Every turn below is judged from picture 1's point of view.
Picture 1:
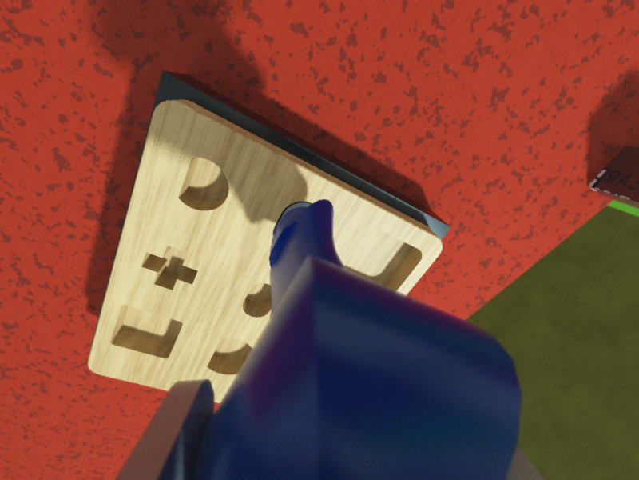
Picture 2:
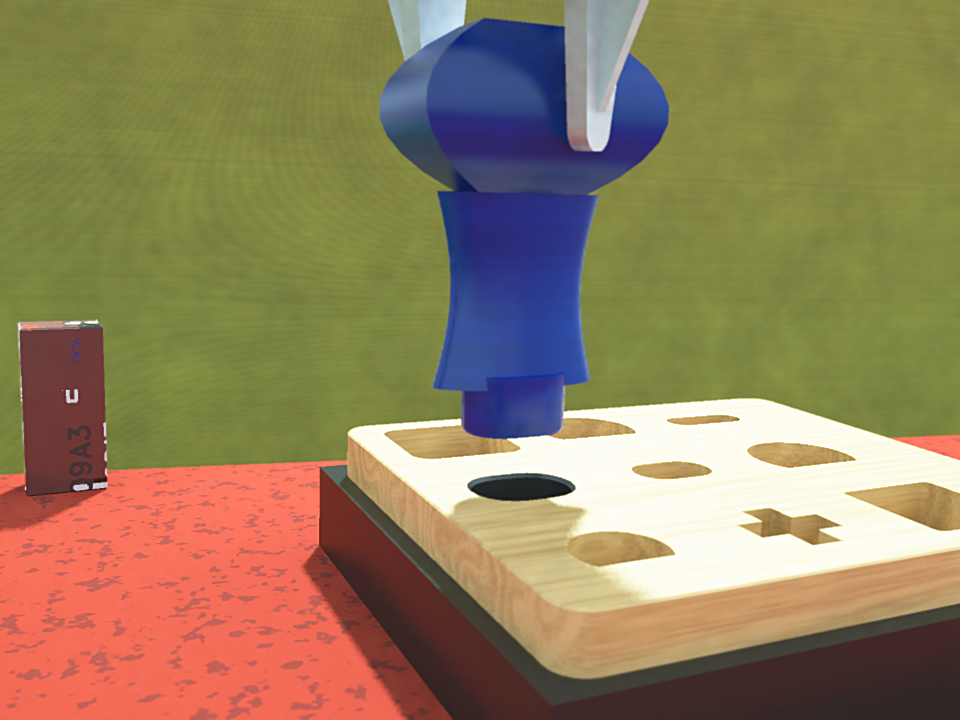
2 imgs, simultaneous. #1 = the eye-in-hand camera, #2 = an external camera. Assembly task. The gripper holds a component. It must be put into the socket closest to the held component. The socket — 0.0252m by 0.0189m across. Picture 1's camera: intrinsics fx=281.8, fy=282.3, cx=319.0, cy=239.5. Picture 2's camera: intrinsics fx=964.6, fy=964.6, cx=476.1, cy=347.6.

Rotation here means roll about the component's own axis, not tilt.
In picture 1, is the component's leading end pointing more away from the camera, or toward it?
Away
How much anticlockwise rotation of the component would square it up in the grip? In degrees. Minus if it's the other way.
30
